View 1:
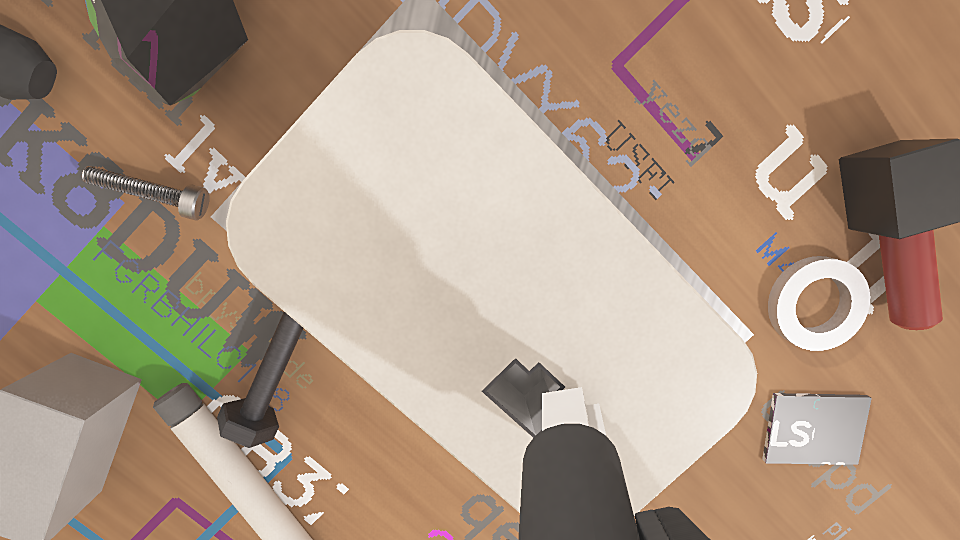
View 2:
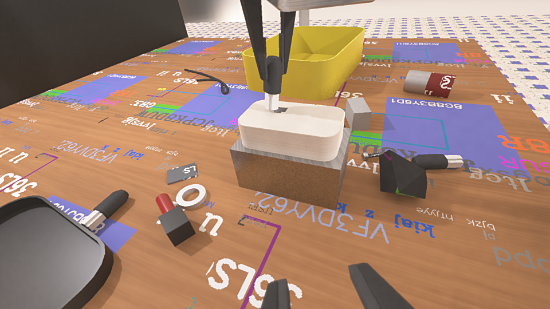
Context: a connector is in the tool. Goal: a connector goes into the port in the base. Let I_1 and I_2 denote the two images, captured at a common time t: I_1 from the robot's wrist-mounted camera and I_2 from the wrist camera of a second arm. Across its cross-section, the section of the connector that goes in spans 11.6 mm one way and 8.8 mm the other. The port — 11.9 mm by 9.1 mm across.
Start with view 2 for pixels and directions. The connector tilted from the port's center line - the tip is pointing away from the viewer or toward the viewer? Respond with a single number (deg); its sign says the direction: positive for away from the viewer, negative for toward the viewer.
-4
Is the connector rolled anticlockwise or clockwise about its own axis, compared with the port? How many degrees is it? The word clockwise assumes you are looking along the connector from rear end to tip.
33° clockwise
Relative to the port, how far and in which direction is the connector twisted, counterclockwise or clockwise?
It's twisted 33° clockwise.
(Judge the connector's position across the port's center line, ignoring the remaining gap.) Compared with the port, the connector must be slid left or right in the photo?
Right
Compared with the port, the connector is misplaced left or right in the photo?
Left
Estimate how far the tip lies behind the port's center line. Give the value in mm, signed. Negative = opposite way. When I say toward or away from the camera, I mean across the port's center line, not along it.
0
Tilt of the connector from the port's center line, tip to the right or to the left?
Left
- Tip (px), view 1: x=568, y=421
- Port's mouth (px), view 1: x=525, y=399
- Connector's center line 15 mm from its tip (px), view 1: x=573, y=476
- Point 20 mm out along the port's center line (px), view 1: x=545, y=468
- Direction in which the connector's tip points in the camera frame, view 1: [0.12, -0.22, 0.97]
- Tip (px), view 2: x=271, y=107
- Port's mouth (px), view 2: x=279, y=109
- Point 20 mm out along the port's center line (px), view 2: x=278, y=88
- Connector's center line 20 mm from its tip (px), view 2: x=272, y=85
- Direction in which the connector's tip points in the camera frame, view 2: [-0.05, 0.83, 0.56]
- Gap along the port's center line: 2 mm
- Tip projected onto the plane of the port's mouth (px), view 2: x=271, y=110
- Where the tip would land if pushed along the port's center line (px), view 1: x=565, y=415
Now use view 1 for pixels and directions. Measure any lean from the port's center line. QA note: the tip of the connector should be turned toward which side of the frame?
Left
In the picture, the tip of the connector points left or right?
right
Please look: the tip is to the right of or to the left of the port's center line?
Right
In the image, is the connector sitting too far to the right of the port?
Yes
